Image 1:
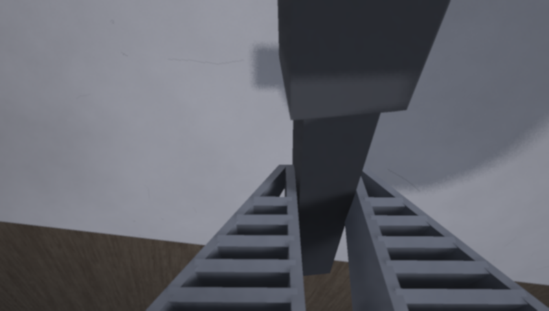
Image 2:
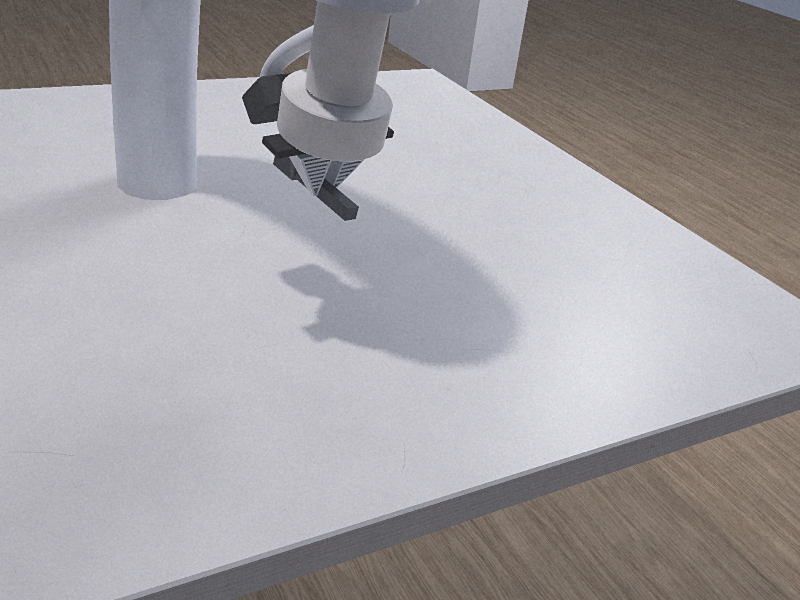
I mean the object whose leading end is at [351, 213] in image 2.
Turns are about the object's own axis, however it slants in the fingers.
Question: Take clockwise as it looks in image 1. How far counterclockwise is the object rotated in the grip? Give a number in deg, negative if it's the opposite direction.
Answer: 5

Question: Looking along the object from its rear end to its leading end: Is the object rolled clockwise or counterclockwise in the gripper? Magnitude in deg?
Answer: counterclockwise, 5°

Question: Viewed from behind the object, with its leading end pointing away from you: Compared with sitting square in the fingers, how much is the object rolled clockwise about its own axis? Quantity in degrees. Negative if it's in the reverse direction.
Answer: -5

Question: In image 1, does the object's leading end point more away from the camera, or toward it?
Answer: away

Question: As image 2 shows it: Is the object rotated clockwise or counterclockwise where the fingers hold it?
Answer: clockwise
